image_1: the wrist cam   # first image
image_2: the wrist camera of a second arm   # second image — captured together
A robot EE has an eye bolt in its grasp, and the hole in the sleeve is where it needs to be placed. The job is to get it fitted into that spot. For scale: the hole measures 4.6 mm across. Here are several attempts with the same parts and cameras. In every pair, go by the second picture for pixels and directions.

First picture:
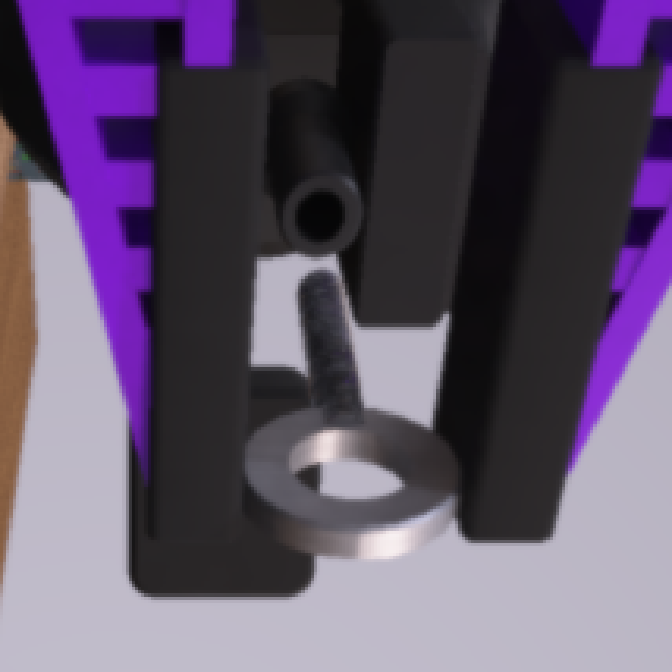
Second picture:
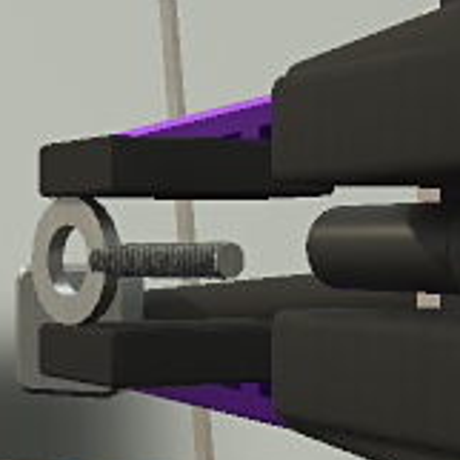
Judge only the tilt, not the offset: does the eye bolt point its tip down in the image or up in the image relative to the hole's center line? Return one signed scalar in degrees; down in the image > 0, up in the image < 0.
-1
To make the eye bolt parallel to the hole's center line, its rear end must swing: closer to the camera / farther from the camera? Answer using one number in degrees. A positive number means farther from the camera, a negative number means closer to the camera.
5
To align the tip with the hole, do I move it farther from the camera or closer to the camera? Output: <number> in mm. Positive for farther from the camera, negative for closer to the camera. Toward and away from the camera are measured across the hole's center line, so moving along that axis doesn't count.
0.8

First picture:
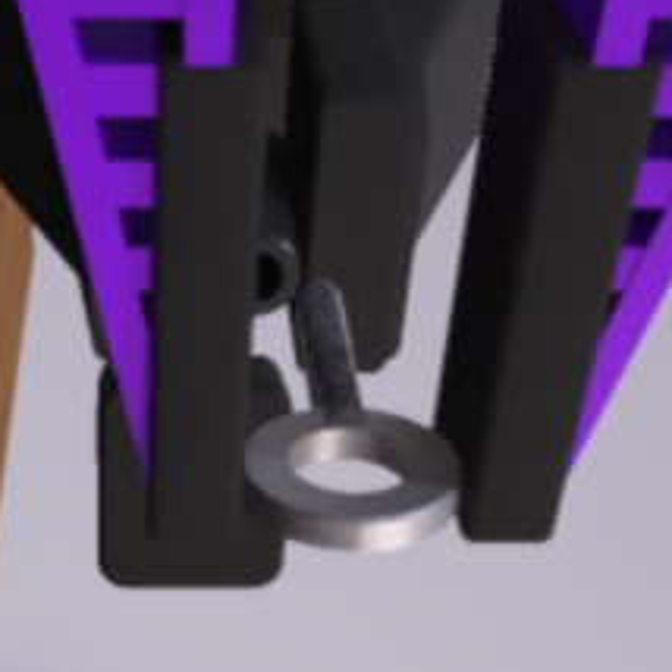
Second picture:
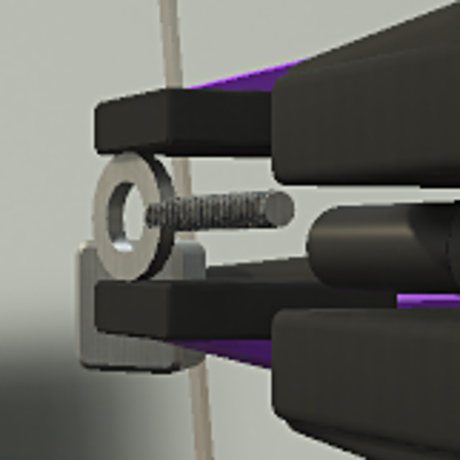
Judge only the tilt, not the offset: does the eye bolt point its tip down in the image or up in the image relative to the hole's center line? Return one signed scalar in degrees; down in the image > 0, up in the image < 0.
0
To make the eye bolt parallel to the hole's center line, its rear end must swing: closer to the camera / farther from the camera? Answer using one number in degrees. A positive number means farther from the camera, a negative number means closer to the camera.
0
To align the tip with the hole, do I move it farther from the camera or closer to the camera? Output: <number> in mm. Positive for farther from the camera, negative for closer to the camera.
-3.5

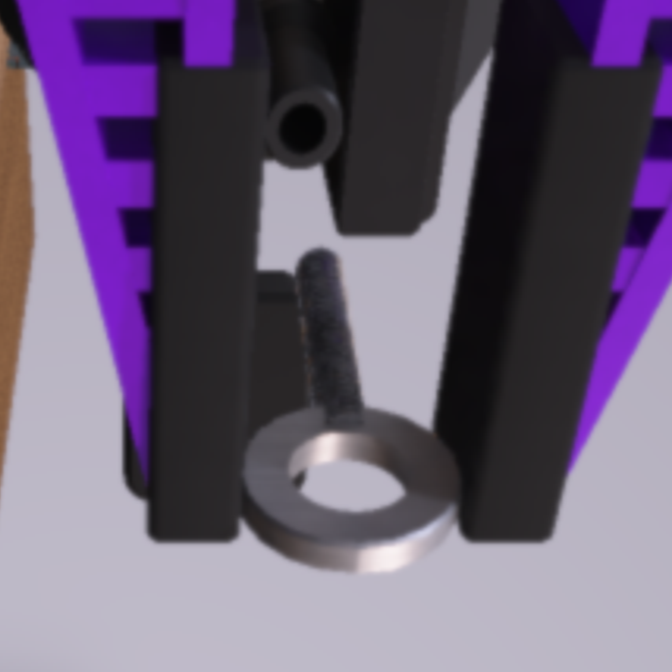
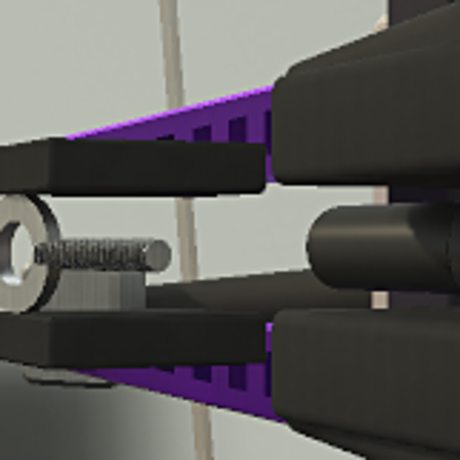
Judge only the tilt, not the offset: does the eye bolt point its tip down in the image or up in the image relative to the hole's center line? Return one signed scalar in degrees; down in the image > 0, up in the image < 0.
0
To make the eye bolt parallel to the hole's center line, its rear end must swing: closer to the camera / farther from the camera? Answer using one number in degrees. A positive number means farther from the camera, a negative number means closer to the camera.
7
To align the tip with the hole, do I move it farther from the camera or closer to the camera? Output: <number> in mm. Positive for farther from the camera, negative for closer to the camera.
0.6

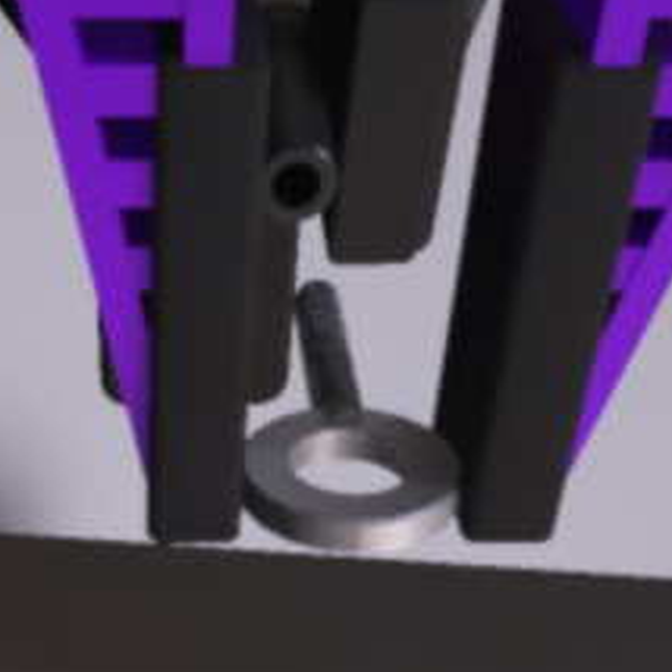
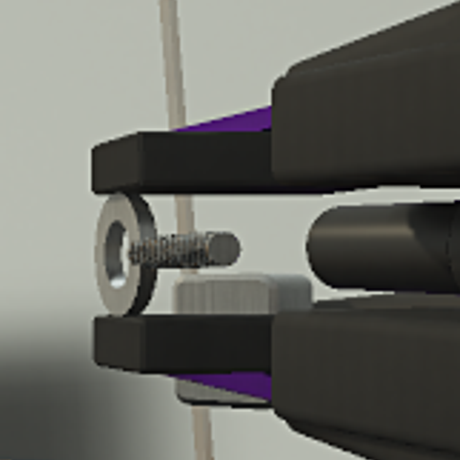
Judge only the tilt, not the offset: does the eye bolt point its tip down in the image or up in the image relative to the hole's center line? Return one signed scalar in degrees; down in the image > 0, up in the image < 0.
-2
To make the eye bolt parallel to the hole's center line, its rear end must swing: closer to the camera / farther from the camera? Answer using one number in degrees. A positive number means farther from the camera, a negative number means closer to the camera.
-9
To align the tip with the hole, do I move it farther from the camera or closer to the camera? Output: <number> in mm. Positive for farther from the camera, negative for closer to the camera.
-1.3
